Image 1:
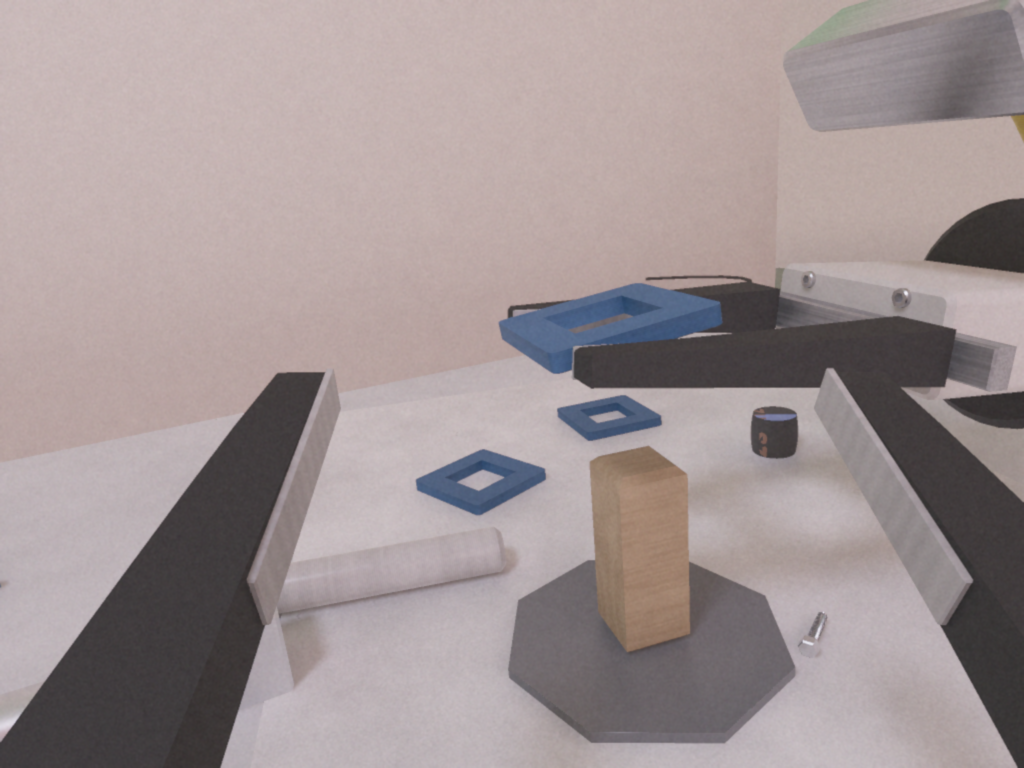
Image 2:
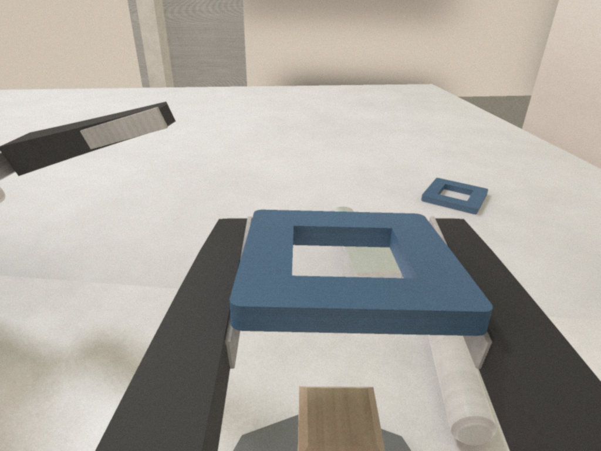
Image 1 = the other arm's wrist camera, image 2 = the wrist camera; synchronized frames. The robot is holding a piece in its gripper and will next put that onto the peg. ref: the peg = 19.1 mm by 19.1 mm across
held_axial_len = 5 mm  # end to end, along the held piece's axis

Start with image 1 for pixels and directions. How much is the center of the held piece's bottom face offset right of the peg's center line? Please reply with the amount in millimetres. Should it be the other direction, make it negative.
-7
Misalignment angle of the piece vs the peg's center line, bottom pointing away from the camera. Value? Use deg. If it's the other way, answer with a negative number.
2.1
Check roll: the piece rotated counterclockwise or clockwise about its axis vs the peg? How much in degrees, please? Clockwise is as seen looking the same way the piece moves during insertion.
0.0°
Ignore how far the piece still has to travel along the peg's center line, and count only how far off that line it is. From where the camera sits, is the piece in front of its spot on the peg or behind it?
in front
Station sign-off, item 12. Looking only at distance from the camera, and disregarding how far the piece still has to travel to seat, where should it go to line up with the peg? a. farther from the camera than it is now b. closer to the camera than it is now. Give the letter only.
a
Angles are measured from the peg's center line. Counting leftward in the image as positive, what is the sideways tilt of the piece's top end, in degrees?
6.7°
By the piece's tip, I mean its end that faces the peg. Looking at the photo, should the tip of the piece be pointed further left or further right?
It should be pointed further left.
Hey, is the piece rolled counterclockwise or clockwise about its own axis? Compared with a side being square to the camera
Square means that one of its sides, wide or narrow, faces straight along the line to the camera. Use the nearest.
counterclockwise
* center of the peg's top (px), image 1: (636, 460)
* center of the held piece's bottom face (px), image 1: (603, 332)
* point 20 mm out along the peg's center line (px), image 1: (633, 389)
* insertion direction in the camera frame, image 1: [0.09, 0.95, 0.30]
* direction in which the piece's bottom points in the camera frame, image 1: [0.21, 0.93, 0.31]
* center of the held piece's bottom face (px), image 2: (346, 270)
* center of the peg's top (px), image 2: (339, 415)
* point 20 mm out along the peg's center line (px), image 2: (345, 354)
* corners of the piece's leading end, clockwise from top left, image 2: (254, 227), (420, 231), (490, 337), (228, 332)
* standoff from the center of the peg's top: 36 mm
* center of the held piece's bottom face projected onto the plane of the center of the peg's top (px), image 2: (336, 387)
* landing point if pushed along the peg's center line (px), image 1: (610, 466)
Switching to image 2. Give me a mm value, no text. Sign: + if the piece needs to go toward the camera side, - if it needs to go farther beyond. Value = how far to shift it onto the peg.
8
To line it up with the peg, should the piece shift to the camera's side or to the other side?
the camera's side
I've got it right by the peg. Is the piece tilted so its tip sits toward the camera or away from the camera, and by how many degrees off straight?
Tip toward the camera, 7.0°
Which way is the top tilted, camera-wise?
Away from the camera.
